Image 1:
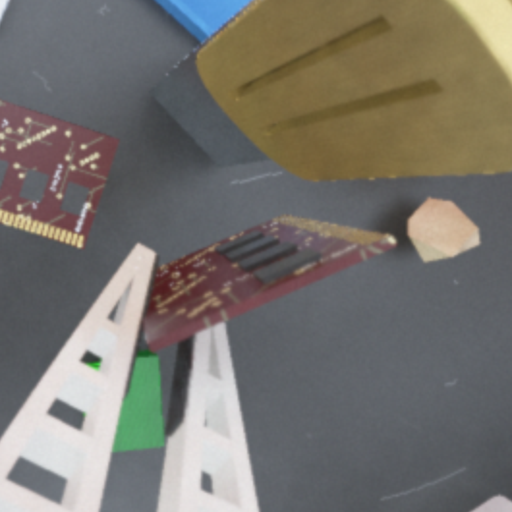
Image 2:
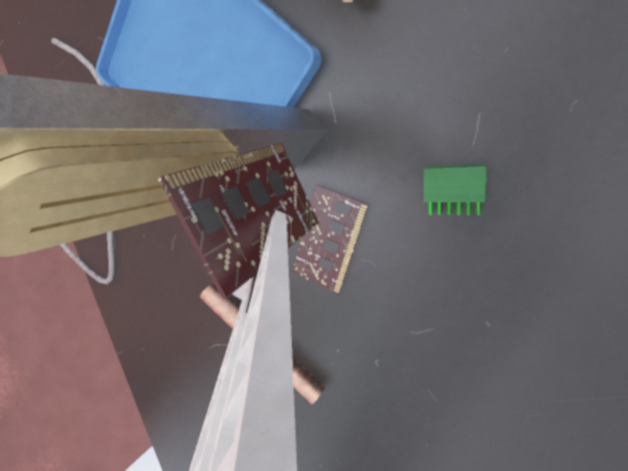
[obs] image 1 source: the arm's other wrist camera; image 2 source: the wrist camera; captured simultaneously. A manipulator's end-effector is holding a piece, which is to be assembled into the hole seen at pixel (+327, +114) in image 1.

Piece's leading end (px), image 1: [328, 225]
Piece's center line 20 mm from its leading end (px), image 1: [230, 267]
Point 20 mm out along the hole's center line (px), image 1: [238, 201]
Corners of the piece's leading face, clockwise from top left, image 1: [286, 213], [390, 234], [394, 244], [288, 220]
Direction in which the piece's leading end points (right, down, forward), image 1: [0.91, -0.39, 0.13]
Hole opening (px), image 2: [152, 188]
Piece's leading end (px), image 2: [233, 156]
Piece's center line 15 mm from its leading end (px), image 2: [252, 195]
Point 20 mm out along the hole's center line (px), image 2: [189, 233]
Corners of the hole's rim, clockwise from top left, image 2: [44, 203], [220, 175], [217, 178], [42, 208]
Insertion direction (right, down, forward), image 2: [-0.66, -0.75, 0.12]
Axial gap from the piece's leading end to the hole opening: 6.6 mm
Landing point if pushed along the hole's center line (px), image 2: [221, 142]
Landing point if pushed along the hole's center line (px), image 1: [351, 201]

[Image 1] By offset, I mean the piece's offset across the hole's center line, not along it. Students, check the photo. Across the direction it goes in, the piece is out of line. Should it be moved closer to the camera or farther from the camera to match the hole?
Closer

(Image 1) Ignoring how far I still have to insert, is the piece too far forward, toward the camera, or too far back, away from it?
It's too far back.

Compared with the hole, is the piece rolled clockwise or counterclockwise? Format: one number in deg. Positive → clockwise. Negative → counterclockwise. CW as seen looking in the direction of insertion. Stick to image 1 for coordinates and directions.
-2

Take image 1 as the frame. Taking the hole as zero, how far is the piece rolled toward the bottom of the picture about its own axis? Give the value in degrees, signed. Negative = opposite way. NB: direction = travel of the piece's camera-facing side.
-2

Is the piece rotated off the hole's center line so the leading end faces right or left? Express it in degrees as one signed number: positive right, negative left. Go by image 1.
22

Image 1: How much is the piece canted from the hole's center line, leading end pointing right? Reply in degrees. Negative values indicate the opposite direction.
22

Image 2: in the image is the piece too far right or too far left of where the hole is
too far right

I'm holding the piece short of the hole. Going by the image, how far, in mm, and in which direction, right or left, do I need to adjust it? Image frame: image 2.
27.4 mm, left

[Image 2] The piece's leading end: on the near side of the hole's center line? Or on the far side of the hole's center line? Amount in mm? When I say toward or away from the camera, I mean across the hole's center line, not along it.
Far side, 4.5 mm

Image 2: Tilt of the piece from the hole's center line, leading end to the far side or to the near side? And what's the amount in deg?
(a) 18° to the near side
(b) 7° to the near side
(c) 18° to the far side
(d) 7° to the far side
a

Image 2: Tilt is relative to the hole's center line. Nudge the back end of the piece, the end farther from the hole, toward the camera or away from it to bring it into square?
Toward the camera
